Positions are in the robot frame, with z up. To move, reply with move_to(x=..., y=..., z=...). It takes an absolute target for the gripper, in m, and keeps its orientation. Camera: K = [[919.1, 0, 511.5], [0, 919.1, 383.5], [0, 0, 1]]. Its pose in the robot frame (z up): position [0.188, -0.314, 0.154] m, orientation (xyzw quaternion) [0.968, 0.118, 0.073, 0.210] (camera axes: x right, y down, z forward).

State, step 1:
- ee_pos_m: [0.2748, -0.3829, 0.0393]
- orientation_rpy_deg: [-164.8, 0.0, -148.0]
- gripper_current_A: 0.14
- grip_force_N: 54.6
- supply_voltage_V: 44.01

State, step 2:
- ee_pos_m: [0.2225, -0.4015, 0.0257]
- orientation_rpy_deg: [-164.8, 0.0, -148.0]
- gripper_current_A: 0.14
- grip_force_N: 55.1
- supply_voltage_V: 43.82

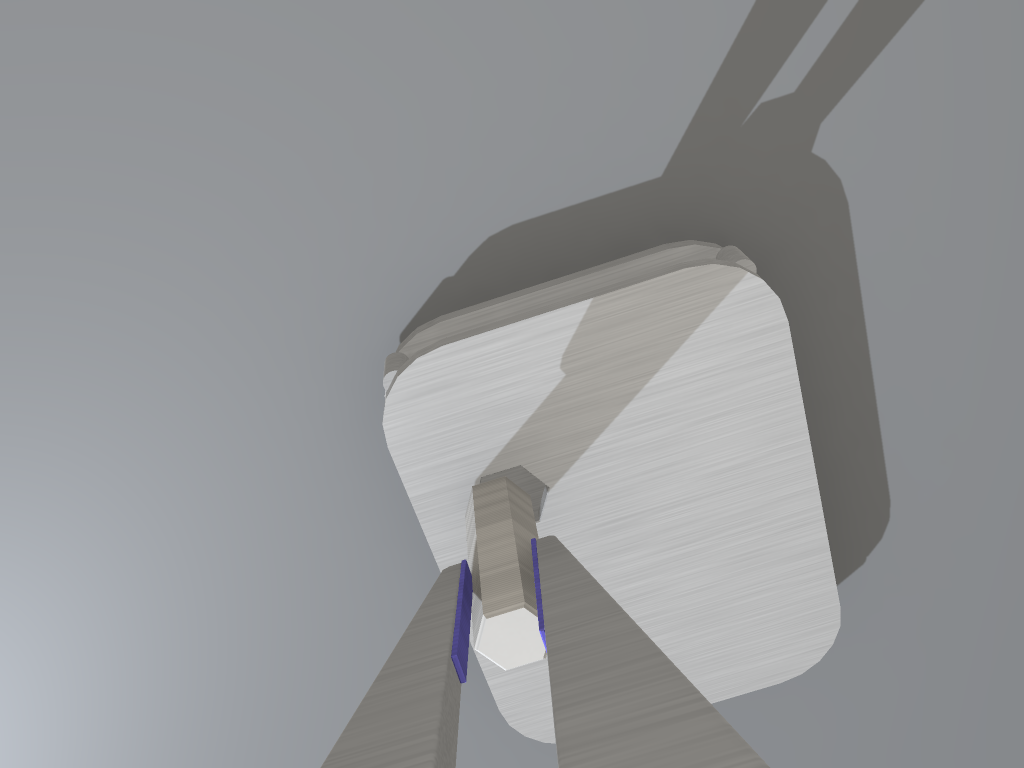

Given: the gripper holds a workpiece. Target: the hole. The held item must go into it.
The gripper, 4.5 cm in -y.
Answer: move_to(x=0.2225, y=-0.4465, z=0.0257)
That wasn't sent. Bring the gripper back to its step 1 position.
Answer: move_to(x=0.2748, y=-0.3829, z=0.0393)
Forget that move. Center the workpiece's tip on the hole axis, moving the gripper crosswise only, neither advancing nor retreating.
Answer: move_to(x=0.2250, y=-0.4003, z=0.0257)
